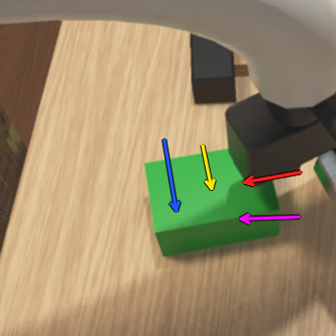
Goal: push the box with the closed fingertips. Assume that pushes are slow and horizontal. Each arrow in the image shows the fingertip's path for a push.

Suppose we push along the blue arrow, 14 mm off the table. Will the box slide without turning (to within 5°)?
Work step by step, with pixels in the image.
The push goes from [164, 140] to [176, 210].
In the image, it goes mostly down.
The center of mass is at [213, 200]. Projected to the push's height, it's at [214, 206].
The push's line passes left of the center of mass.
Pushing down, left of the center of mass, turns it counterclockwise.
Answer: No
